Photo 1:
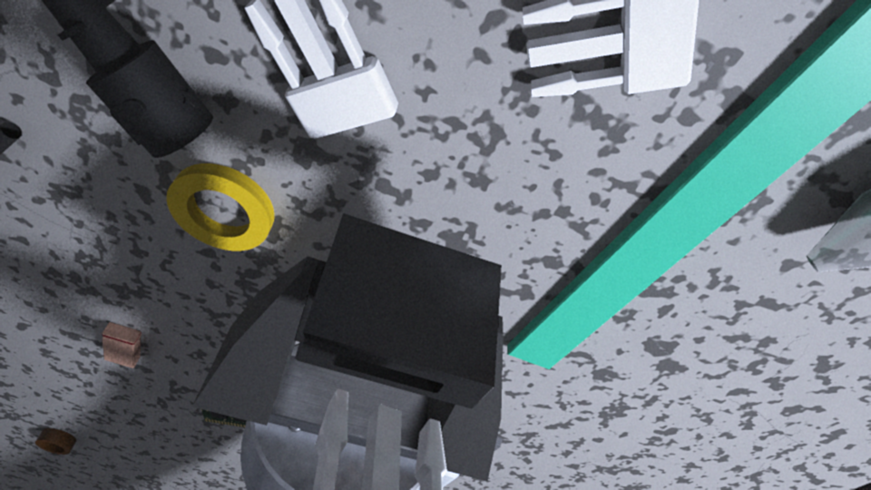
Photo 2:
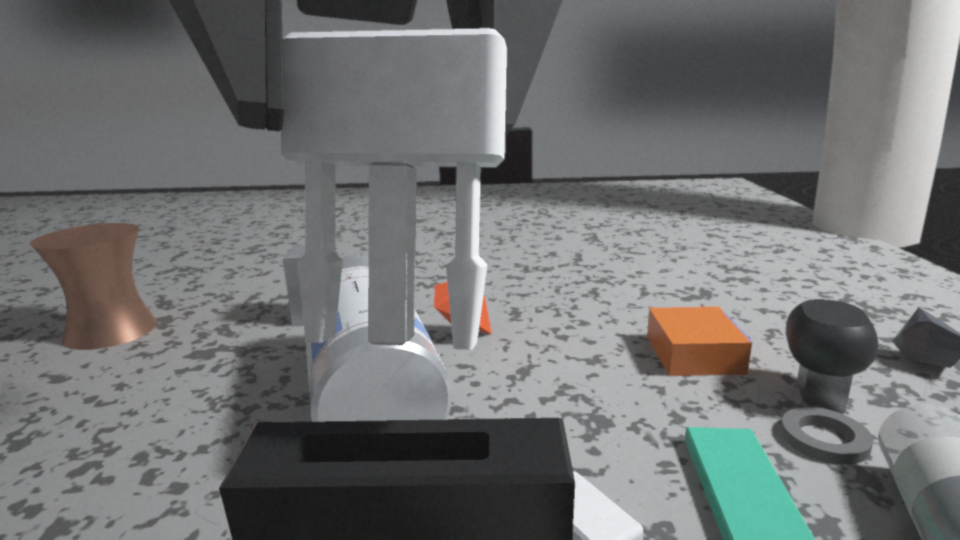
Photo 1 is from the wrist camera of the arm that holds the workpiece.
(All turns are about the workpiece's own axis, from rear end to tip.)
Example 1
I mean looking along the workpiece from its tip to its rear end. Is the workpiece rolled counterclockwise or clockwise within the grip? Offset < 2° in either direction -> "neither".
counterclockwise
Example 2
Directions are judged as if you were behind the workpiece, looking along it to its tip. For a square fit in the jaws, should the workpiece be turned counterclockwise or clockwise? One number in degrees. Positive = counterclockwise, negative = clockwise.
28
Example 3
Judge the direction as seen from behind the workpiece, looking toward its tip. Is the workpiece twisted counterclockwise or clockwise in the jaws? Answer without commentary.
clockwise
